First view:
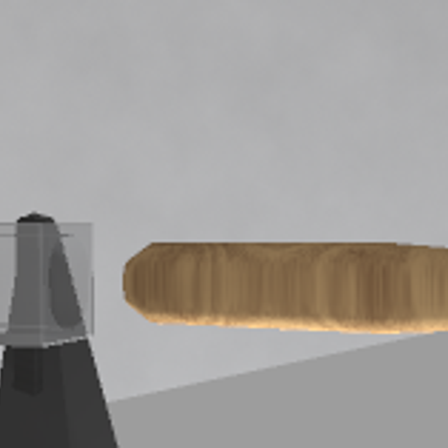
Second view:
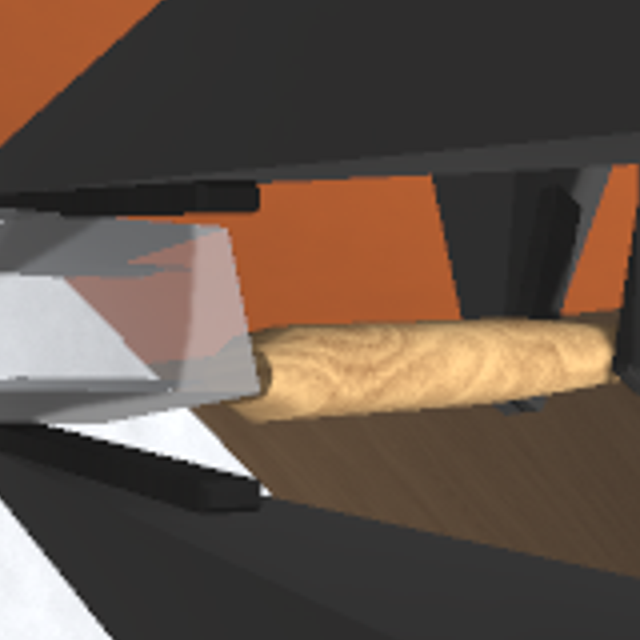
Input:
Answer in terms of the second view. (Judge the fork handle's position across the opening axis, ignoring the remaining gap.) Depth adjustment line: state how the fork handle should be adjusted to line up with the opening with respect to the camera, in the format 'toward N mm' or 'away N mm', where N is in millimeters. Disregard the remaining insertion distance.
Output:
away 1.0 mm
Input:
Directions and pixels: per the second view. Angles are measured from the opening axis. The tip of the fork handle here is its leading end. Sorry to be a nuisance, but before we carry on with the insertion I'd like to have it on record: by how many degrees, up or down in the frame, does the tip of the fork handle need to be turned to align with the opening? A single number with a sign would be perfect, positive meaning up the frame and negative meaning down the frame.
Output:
+3°
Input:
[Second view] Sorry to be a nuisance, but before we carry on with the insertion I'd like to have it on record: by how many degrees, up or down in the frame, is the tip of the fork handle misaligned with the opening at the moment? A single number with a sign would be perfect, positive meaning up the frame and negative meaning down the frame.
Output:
-3°
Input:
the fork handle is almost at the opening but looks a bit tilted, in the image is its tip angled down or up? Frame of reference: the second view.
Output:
its tip is angled down.
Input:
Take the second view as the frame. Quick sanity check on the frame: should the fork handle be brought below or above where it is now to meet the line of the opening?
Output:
Above
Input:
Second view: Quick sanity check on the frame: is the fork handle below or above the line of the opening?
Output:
Below
